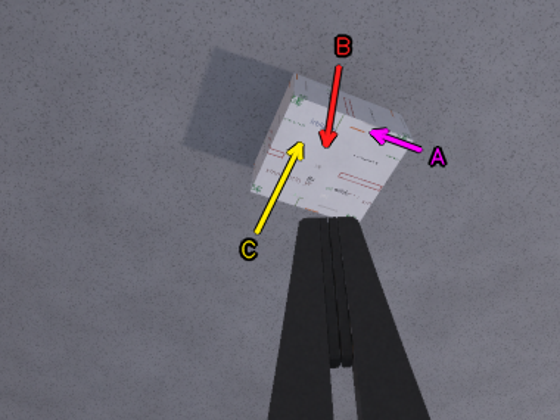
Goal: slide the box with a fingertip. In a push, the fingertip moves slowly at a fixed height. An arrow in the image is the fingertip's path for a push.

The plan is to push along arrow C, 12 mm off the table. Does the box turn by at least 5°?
Yes
